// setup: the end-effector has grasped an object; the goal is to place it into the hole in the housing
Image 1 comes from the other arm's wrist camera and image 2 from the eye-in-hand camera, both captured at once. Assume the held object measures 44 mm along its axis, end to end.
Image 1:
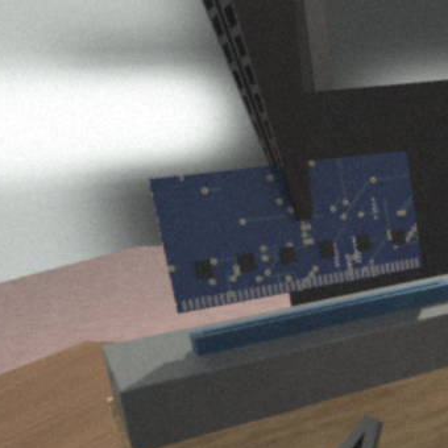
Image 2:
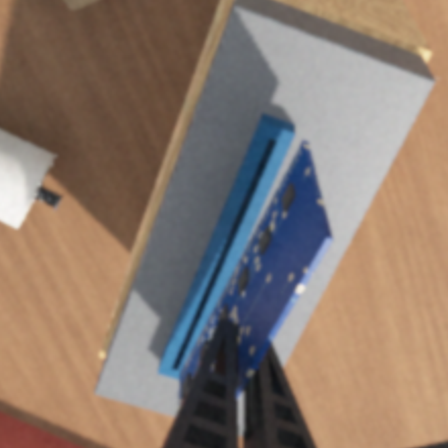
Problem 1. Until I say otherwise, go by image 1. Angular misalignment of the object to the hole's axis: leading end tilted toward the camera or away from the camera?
toward

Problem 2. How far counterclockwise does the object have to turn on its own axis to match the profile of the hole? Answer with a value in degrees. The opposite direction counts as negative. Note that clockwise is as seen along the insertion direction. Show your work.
Across its leading end, its midline runs from (184, 312) to (416, 268)
Matched to the hole, that would run from (185, 313) to (413, 267)
So it's rolled about 3° clockwise
So: 3
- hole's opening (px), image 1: (331, 305)
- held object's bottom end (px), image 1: (309, 288)
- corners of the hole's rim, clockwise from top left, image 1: (207, 331), (434, 283), (437, 284), (209, 332)
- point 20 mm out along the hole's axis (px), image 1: (324, 251)
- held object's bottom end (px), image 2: (237, 268)
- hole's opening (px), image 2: (219, 265)
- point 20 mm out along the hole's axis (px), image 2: (214, 308)
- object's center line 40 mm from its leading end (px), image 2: (243, 370)
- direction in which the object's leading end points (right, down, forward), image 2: [-0.05, -0.51, 0.86]
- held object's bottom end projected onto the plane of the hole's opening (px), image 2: (239, 254)
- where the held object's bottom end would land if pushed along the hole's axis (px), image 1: (311, 307)

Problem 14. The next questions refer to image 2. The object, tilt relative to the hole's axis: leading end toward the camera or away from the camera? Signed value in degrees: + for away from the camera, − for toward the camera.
-1
